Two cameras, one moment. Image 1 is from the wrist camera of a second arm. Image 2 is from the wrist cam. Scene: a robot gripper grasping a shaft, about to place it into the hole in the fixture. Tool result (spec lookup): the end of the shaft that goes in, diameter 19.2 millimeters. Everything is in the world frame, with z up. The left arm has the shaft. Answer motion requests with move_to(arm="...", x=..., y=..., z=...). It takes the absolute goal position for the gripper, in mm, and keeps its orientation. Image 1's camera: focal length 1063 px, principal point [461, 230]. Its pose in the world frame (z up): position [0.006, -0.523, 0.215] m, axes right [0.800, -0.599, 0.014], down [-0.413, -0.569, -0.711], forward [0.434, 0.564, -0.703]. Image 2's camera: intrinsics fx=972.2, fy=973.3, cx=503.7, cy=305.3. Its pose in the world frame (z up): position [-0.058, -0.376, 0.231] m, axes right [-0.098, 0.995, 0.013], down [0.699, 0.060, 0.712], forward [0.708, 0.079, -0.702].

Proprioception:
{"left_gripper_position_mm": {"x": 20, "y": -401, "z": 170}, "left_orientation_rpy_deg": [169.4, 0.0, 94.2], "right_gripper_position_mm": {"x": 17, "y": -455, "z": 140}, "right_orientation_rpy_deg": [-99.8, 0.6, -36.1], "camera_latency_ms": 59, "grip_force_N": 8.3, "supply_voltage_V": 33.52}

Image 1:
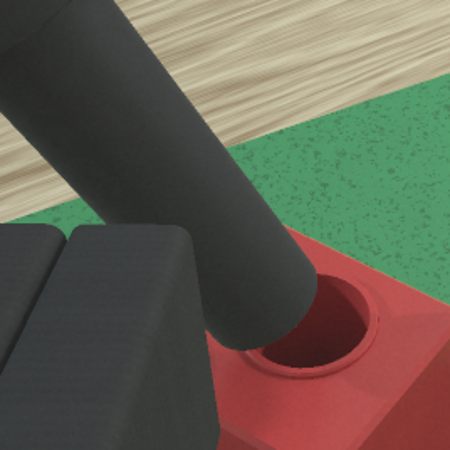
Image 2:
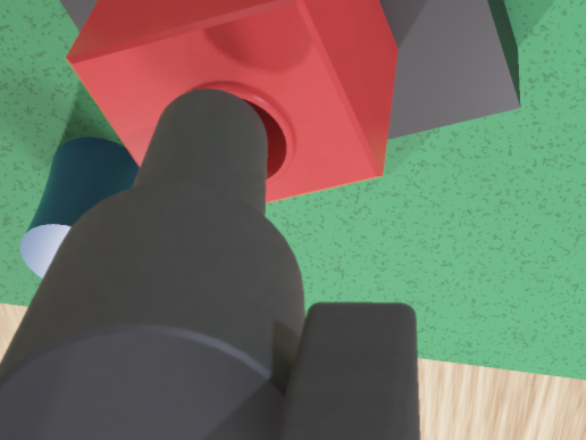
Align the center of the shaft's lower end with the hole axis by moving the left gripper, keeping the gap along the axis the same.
move_to(arm="left", x=27, y=-400, z=170)
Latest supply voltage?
33.52 V
